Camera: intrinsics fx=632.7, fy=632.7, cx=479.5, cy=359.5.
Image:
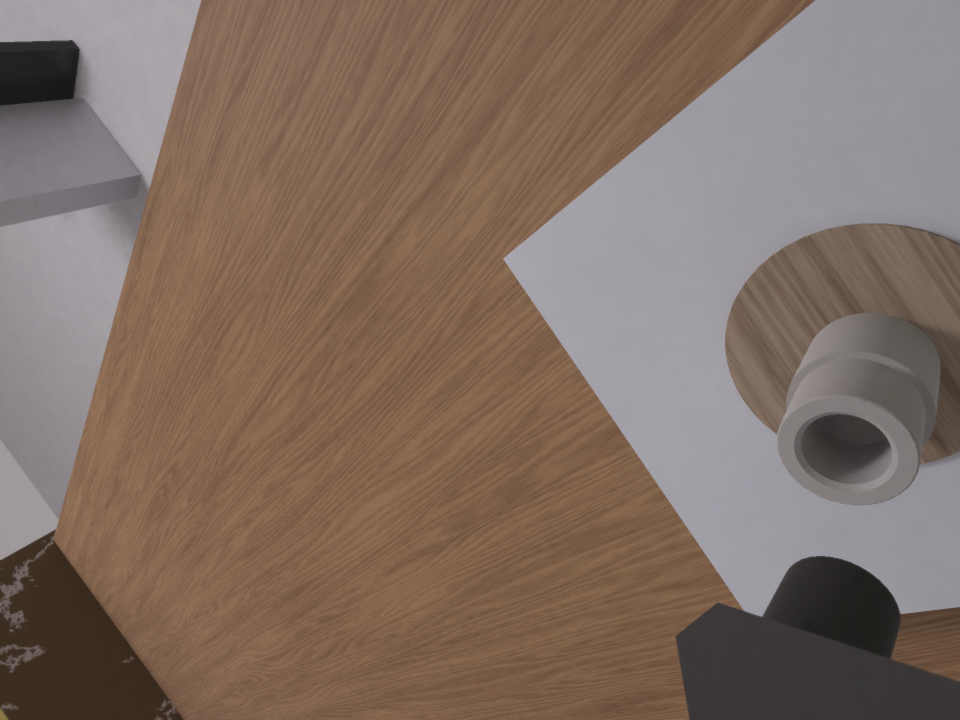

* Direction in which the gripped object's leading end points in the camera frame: [0.64, -0.33, 0.69]
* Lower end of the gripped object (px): (839, 601)
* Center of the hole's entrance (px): (843, 452)
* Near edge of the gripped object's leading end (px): (851, 560)
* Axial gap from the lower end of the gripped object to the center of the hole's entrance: 47.7 mm
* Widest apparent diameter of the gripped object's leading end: 126 px
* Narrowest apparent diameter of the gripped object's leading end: 80 px
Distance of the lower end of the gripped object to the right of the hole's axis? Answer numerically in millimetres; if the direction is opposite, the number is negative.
5.8
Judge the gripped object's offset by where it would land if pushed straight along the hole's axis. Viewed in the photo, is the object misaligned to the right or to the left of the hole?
Right
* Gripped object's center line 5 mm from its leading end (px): (831, 618)
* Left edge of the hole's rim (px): (800, 440)
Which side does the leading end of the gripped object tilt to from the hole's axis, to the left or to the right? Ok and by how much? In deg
Right, 5.2°
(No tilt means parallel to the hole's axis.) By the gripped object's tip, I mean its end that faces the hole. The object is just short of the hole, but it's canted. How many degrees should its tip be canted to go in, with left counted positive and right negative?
+5.2°
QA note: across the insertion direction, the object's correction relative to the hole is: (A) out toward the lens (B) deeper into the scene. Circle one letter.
A
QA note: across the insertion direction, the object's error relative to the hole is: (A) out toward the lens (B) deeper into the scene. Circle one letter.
B
